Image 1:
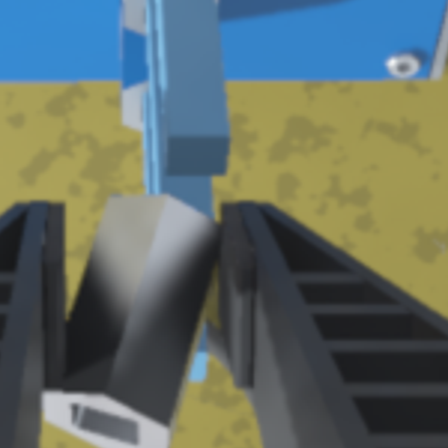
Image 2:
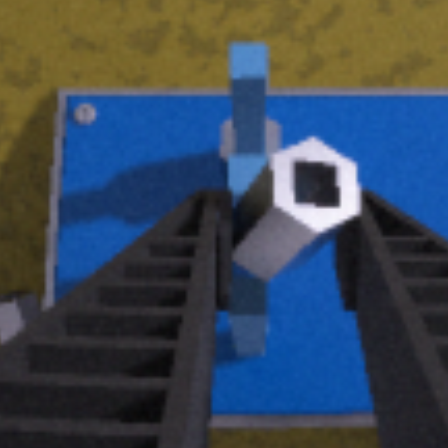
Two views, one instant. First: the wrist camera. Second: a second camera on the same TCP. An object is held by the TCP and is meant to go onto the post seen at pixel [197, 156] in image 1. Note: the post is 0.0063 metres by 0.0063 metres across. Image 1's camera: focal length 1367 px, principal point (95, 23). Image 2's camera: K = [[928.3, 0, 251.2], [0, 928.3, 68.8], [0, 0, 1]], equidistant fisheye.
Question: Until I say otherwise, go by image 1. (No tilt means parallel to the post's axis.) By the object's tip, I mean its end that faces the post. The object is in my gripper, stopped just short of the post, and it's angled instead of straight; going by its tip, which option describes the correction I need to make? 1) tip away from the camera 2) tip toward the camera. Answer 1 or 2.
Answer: 1

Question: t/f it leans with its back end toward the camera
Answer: false

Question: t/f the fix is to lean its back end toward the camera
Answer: true

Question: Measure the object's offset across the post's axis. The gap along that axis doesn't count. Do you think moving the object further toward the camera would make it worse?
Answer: No

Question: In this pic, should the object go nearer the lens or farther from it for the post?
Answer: Nearer

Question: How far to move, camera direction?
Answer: 8.2 mm toward the camera.

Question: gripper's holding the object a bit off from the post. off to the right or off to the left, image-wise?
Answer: to the left

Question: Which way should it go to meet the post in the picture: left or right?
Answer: Right

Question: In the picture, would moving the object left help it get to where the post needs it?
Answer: No

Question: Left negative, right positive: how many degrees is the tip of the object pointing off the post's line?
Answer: 18°
